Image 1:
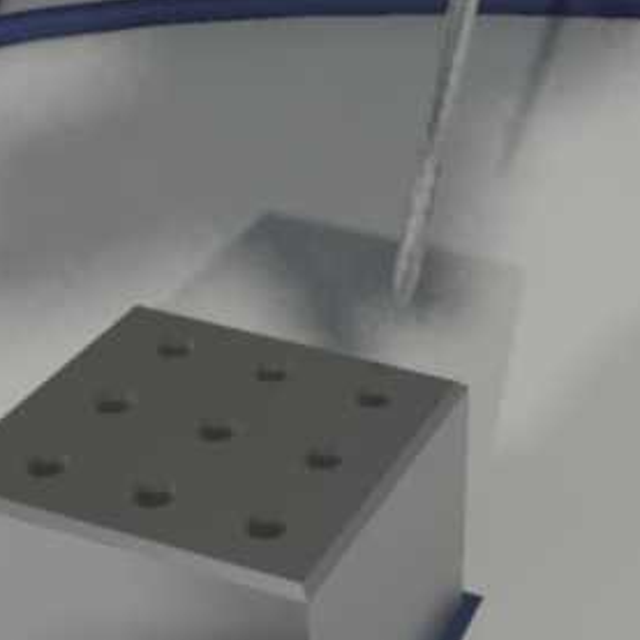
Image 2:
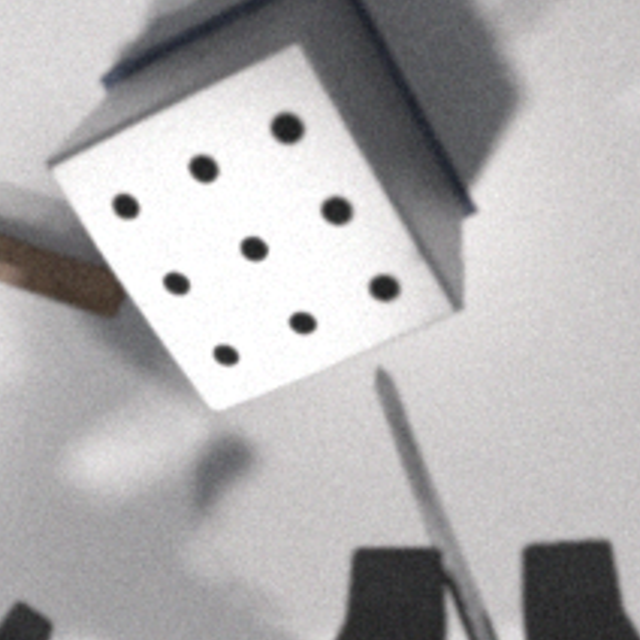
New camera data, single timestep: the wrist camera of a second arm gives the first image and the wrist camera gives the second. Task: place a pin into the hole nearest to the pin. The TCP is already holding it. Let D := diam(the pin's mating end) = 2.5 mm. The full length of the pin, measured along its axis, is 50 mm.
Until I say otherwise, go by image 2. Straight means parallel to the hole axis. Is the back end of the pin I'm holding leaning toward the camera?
Yes.
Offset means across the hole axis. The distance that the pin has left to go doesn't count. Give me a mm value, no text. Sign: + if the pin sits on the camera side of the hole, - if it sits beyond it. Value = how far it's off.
-4.0
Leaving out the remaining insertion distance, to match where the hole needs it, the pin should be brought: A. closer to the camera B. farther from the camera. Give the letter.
A
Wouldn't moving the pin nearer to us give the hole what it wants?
Yes
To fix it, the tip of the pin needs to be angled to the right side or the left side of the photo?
It needs to be angled to the right side.
